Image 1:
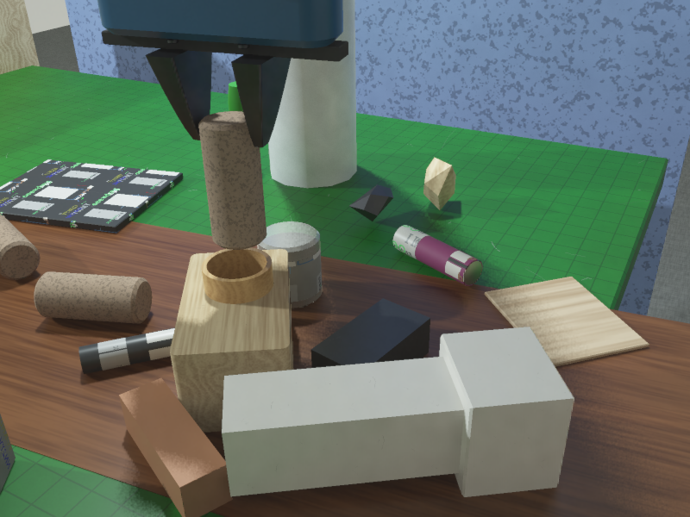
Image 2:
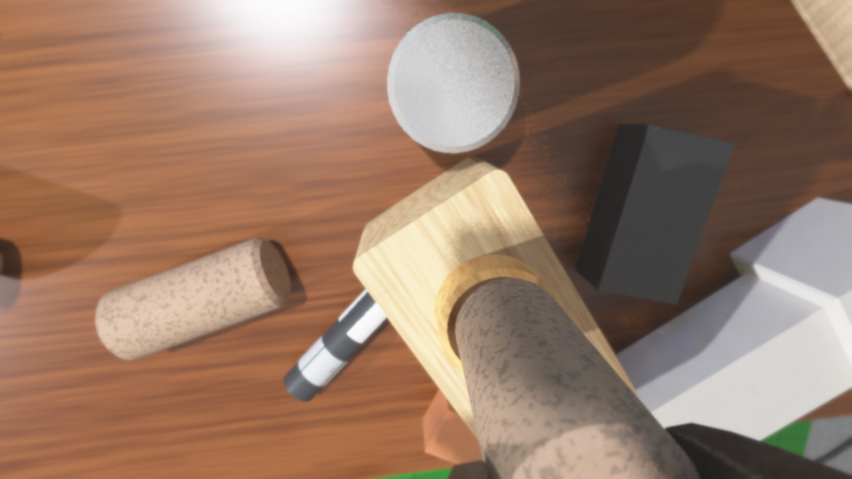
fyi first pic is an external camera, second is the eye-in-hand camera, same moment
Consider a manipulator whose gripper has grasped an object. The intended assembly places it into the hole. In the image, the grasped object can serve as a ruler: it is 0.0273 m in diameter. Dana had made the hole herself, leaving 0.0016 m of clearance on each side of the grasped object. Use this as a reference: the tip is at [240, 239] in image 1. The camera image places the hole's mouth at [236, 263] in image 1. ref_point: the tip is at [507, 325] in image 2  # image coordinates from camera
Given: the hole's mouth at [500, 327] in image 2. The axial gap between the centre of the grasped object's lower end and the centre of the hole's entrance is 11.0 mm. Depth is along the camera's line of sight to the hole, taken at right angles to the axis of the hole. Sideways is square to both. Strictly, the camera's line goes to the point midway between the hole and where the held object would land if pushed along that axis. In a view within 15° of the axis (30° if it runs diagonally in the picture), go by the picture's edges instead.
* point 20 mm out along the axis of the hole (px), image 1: [232, 228]
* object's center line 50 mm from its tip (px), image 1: [230, 144]
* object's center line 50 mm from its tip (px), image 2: [573, 459]
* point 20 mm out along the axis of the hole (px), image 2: [517, 363]
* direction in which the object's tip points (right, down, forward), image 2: [-0.03, -0.23, 0.97]
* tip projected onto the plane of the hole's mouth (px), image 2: [498, 308]
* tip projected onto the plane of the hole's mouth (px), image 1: [242, 258]
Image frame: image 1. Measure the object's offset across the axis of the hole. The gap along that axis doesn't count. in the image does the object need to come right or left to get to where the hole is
left
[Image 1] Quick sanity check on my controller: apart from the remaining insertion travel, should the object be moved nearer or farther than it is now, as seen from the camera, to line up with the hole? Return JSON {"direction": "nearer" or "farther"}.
{"direction": "nearer"}
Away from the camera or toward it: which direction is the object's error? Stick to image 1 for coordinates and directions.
Away from the camera.
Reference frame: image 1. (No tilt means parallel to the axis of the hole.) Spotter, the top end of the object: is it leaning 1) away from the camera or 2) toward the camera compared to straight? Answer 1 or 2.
1
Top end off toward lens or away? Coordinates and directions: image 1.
away
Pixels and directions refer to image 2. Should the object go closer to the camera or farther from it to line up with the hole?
Farther
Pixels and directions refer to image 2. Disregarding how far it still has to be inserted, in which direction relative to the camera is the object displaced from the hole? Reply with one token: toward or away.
toward
